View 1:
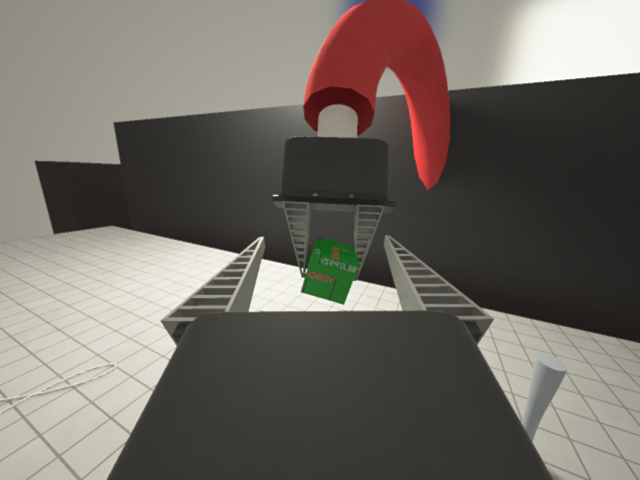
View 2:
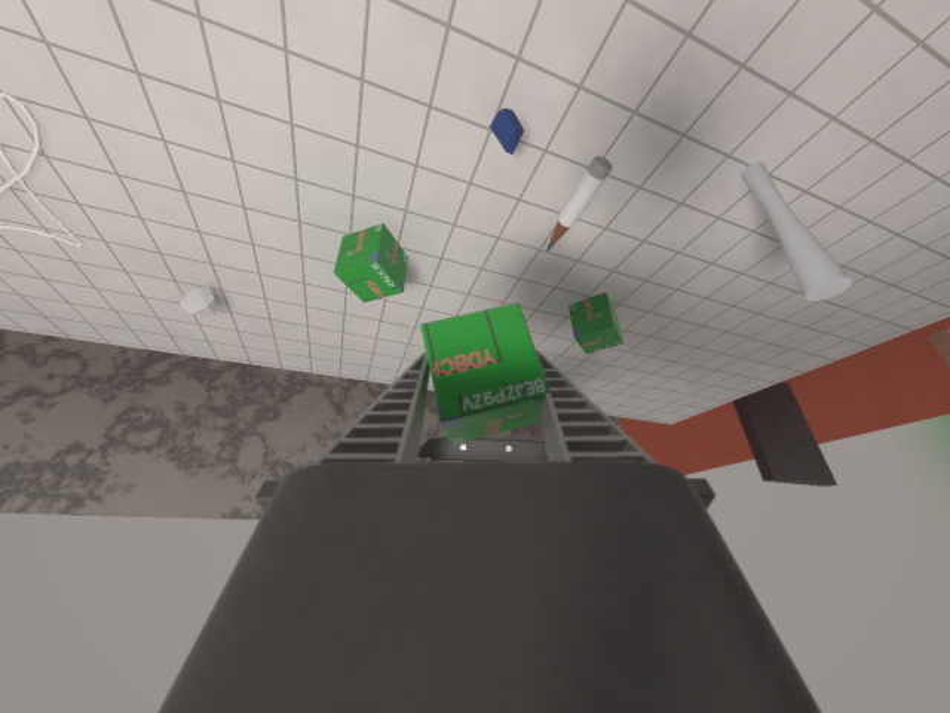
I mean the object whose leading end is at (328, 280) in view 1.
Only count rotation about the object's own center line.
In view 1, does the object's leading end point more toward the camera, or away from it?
Toward
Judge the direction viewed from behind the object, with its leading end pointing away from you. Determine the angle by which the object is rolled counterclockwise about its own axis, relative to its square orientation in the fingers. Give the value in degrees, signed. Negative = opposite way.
14
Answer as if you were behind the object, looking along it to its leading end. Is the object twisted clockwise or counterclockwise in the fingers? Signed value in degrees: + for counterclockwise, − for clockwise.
14
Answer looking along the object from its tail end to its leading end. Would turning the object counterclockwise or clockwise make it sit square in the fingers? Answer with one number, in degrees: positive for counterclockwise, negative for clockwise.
-14
